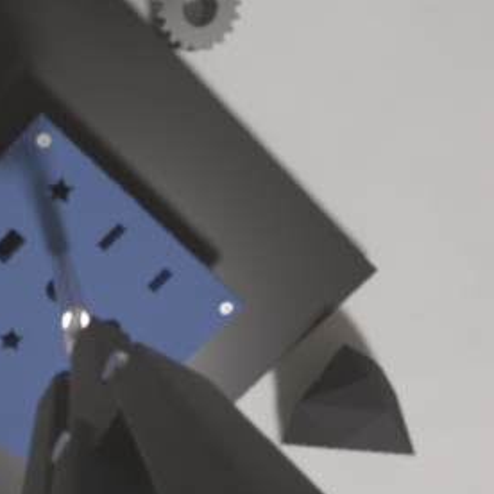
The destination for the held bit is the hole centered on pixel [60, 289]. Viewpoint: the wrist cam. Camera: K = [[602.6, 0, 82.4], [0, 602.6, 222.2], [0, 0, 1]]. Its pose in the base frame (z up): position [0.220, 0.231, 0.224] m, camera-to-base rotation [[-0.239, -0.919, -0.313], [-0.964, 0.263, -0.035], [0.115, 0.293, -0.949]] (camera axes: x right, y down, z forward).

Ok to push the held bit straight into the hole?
Not yet. Move the held bit 2.5 mm left and 11.5 mm to the far side. Then guide it straight in.

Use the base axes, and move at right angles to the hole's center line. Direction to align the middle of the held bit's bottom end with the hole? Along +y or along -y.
+y

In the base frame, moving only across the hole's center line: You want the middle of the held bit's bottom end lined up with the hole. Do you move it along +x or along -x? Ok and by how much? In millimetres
-x, 11.3 mm

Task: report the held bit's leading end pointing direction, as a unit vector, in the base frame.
[0.00, 0.00, -1.00]

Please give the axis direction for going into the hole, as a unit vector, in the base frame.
[0.00, 0.00, -1.00]
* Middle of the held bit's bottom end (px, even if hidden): [62, 264]
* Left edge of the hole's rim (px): [46, 292]
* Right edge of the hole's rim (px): [74, 286]
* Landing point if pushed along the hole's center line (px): [61, 257]
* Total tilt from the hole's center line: 0 deg
